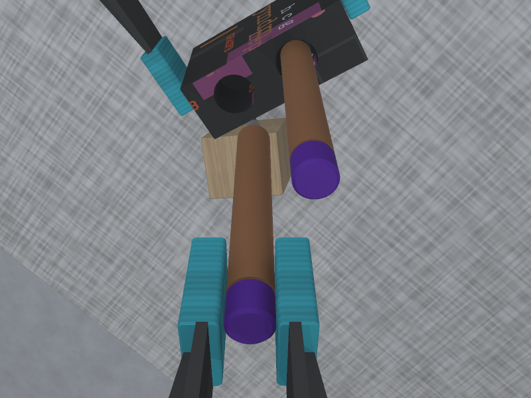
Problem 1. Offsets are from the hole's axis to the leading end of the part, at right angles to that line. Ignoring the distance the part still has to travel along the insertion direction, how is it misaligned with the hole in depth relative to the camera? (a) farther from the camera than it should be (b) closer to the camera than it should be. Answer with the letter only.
a

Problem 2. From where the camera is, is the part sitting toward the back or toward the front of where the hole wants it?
back

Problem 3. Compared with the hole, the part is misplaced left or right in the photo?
Right

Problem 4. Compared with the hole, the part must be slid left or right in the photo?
Left

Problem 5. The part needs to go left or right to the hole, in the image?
Left
